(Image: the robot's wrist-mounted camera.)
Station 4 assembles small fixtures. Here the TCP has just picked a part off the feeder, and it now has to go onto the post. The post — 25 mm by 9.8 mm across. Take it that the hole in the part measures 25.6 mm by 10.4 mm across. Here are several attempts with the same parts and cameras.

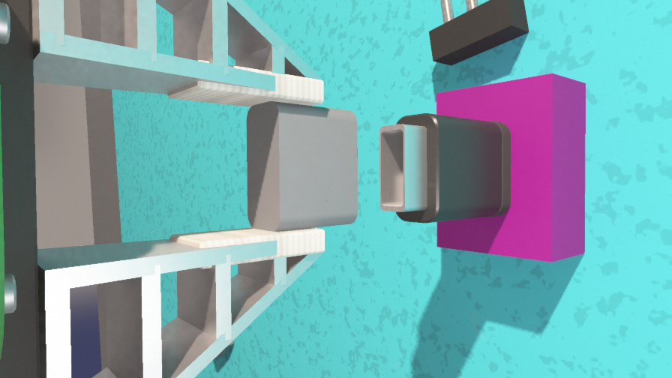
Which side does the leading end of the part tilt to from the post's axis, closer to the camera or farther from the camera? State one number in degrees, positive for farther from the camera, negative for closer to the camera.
0
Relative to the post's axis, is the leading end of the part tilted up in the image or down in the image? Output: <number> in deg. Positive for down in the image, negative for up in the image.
0
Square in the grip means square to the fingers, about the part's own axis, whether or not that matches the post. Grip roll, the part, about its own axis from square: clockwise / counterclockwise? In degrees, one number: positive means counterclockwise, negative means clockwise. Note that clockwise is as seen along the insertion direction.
0
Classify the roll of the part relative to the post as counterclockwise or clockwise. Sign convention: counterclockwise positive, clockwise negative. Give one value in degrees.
0

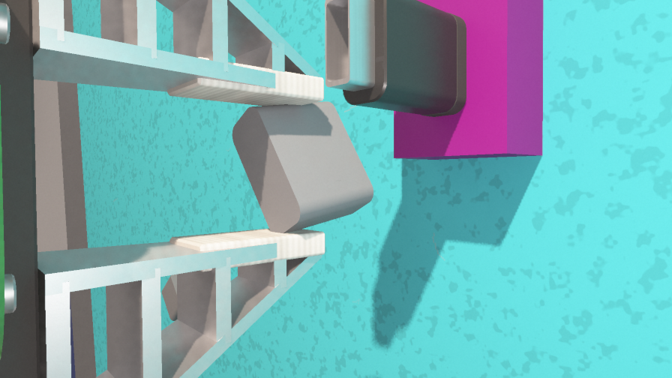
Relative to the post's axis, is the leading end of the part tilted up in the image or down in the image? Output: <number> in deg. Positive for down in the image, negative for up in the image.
-9
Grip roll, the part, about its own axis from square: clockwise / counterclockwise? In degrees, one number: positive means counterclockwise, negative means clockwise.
26
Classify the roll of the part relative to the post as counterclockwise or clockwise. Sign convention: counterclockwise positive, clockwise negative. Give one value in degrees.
26

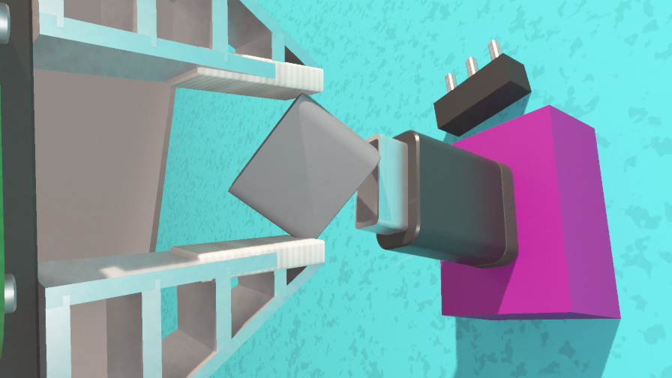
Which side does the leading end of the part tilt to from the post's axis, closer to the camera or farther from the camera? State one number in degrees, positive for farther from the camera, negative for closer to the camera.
-19
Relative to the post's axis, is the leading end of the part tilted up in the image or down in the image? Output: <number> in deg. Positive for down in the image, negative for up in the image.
21
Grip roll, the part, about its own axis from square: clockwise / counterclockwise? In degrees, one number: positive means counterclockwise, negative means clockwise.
-19
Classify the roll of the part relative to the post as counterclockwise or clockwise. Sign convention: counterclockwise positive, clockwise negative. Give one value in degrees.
-41

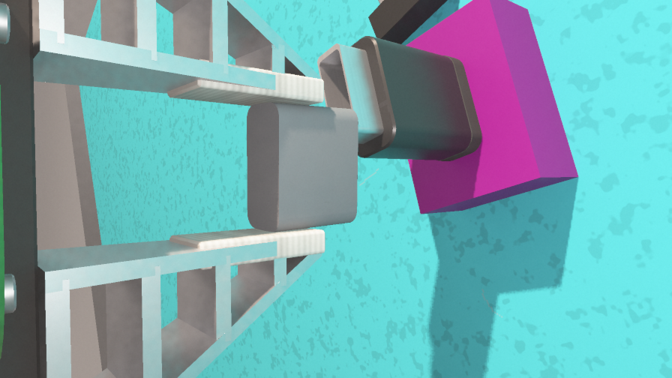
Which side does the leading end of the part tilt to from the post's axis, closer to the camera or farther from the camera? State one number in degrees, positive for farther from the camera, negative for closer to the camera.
0
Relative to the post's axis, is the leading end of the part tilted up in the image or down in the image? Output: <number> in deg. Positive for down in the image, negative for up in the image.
-2
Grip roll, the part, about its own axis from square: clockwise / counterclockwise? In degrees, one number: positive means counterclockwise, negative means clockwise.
-3
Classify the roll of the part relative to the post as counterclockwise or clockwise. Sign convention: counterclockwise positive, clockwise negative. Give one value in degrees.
-20

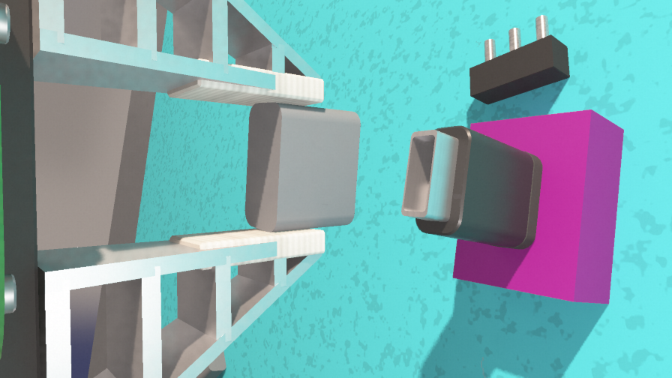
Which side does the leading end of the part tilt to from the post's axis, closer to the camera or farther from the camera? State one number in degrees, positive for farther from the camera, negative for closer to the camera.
5
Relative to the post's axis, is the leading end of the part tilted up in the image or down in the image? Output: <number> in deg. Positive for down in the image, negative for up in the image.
-10
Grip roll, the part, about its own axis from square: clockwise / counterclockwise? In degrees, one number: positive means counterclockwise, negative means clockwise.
-6
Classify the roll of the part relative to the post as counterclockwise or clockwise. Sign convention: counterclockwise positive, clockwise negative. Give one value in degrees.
-6

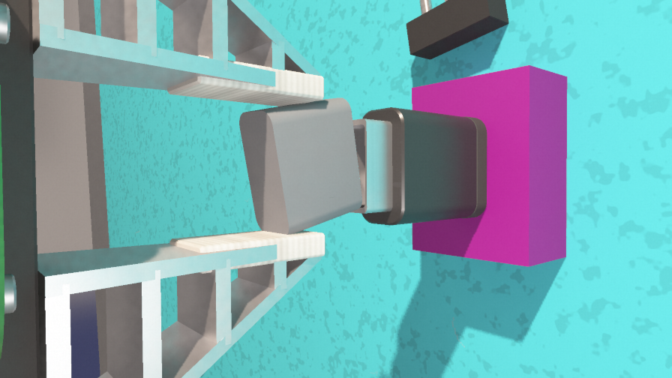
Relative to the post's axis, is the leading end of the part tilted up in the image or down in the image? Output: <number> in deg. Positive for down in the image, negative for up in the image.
-13
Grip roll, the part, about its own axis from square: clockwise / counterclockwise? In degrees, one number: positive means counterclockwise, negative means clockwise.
-4
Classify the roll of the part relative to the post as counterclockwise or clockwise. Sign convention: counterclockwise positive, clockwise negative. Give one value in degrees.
-4

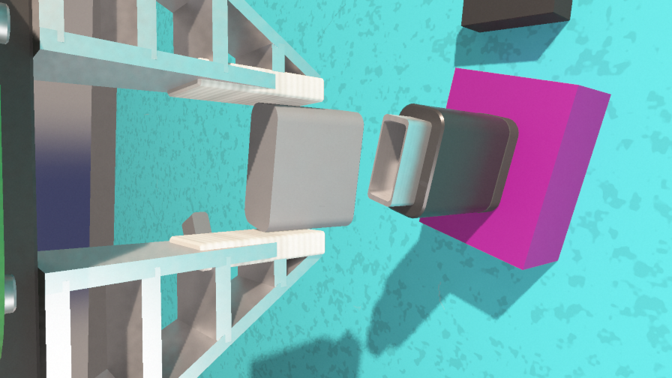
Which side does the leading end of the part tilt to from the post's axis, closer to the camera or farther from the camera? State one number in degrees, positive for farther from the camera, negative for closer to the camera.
-6
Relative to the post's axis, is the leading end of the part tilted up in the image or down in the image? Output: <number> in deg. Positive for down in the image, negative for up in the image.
0
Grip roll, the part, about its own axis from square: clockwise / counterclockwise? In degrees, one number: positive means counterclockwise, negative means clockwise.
-11
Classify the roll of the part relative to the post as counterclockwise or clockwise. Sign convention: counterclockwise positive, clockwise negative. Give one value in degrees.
5

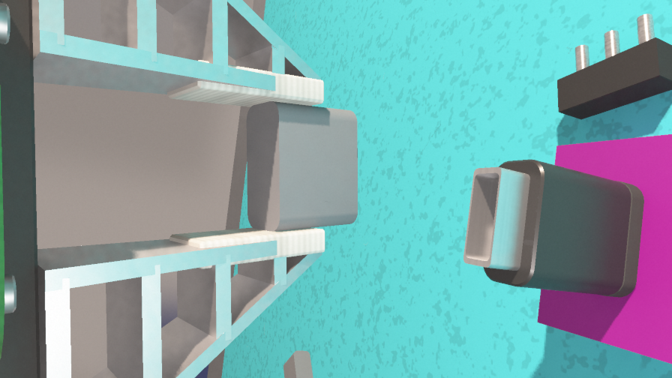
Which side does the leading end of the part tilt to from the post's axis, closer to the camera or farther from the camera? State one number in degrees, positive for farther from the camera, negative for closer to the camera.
16
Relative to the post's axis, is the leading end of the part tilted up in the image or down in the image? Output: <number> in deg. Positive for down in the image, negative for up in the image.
-8
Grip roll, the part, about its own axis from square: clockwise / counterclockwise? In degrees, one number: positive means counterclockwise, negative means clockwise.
0
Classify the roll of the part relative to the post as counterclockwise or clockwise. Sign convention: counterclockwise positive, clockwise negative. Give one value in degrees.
0
